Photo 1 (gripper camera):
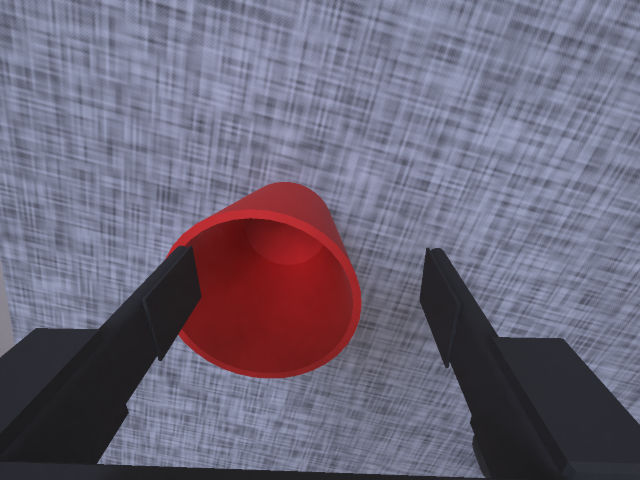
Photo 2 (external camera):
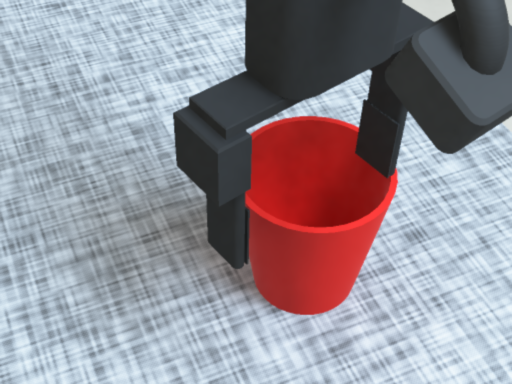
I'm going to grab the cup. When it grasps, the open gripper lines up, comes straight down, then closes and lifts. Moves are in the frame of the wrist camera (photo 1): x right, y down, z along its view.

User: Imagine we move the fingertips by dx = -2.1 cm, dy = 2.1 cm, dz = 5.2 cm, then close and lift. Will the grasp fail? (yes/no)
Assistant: no

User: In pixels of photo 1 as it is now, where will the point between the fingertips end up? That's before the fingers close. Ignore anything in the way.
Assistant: (272, 302)

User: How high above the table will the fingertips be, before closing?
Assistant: 5.0 cm

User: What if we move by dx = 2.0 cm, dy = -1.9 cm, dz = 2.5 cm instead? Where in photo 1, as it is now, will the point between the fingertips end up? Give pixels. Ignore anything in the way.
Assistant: (352, 228)

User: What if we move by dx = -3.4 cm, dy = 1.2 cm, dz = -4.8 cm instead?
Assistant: (166, 339)
